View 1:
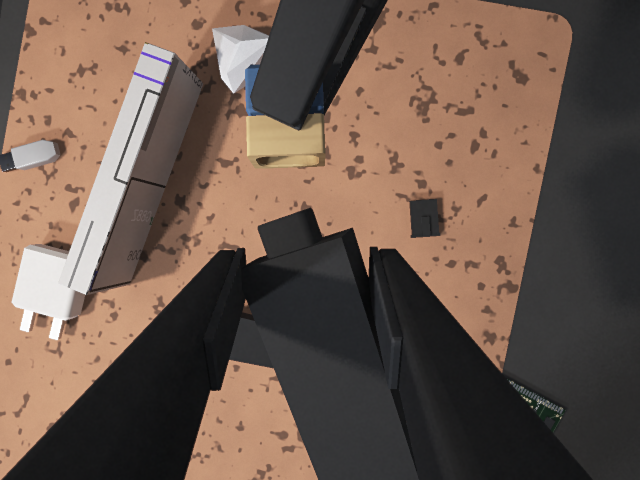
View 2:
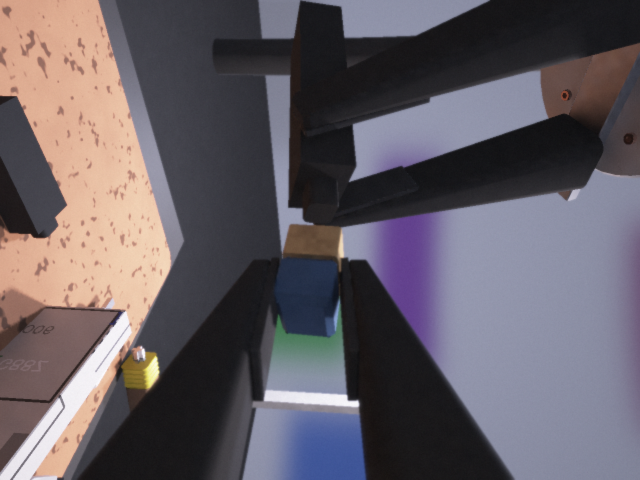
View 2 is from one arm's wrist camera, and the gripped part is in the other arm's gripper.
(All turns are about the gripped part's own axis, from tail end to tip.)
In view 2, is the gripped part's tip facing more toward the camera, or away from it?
Toward
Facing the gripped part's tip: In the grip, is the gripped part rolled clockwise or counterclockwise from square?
Clockwise
